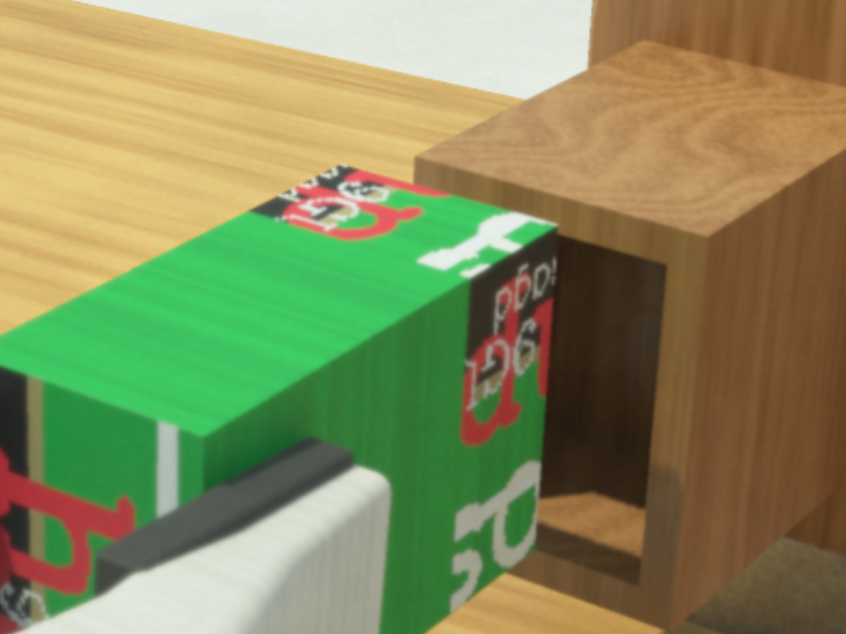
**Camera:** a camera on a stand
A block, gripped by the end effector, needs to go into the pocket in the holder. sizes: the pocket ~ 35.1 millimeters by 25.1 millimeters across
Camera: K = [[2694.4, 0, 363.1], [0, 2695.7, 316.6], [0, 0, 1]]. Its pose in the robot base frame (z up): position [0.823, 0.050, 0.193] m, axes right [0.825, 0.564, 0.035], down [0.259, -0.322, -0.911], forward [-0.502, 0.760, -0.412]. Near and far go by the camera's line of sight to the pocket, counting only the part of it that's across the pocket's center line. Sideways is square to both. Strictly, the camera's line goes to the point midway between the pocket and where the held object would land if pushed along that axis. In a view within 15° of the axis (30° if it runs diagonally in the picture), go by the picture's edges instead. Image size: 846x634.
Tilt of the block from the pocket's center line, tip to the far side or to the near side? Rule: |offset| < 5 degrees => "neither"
neither

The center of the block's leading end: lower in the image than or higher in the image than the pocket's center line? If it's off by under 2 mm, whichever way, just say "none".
Higher

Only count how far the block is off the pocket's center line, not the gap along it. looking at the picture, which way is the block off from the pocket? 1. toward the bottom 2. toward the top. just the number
2

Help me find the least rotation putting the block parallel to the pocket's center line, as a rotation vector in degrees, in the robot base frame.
[0, 0, -1]

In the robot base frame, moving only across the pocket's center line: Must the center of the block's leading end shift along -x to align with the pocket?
No

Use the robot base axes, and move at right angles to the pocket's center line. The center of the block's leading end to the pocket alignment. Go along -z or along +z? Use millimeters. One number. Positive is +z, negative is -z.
-6.5

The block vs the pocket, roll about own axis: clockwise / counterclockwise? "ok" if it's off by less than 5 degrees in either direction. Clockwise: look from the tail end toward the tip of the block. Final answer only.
ok

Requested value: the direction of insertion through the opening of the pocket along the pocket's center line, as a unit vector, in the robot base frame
[0.00, 1.00, 0.00]

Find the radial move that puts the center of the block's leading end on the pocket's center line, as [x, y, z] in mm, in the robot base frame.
[5.6, 0.0, -6.5]

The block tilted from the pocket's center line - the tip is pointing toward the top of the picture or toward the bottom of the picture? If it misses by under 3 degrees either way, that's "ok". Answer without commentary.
ok
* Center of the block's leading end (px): (438, 357)
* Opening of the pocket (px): (542, 394)
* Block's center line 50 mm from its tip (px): (114, 561)
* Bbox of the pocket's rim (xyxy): [429, 201, 667, 586]
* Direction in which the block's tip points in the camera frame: [0.56, -0.33, 0.76]
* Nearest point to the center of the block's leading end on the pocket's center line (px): (483, 434)
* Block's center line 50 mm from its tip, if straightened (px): (110, 559)
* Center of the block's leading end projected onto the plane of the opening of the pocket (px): (498, 320)
